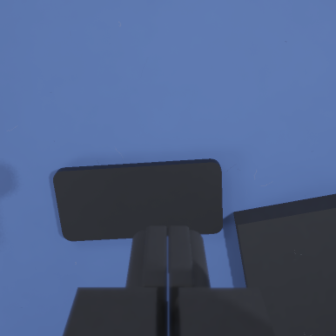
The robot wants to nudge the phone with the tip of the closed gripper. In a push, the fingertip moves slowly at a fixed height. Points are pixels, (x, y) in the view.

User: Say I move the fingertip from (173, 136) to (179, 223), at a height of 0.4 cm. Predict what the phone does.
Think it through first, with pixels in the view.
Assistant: In the view, it goes mostly down.
The center of mass is at (139, 201).
The push's line passes right of the center of mass.
Pushing down, right of the center of mass, turns it clockwise.
Answer: It slides, and turns clockwise by about 45° (seen from above).
